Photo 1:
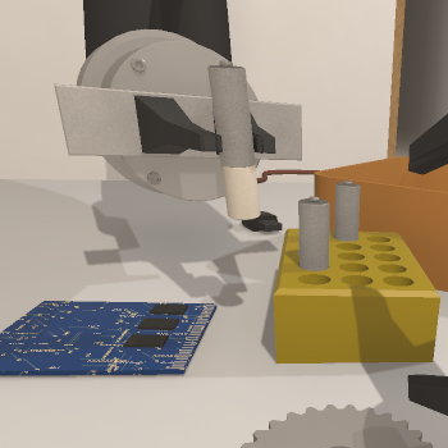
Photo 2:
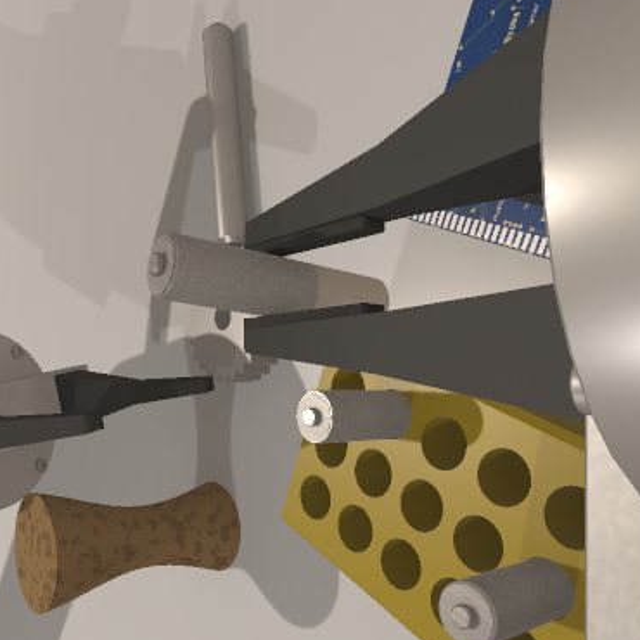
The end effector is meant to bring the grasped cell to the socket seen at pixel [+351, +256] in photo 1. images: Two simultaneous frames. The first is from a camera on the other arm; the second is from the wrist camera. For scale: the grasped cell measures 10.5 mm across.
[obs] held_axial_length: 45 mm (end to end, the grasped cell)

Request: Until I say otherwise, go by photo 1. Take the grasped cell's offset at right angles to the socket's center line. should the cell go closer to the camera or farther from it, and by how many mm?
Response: farther from the camera, 13 mm
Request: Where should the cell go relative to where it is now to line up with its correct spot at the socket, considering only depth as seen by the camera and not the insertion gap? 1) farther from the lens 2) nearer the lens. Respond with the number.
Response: 1
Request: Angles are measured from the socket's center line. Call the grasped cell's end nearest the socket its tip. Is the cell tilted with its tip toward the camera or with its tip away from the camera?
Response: It's tilted 6° with its tip away from the camera.
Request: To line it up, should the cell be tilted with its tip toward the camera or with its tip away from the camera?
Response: Tilt it 6° with its tip toward the camera.
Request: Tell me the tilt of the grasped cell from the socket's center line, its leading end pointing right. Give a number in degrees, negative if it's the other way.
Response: 2
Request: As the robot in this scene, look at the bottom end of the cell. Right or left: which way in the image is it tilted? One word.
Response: right
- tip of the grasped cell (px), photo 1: x=244, y=215
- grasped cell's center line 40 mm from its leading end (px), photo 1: x=228, y=82
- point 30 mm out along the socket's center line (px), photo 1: x=353, y=176
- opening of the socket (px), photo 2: x=421, y=505
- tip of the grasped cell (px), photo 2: x=370, y=305
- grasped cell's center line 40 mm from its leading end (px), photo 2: x=183, y=269
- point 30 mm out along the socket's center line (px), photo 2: x=314, y=523
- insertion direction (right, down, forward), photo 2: [0.80, 0.00, 0.61]
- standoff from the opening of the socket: 17 mm
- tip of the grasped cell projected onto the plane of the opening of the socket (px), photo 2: x=427, y=312
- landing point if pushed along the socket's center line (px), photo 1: x=247, y=264
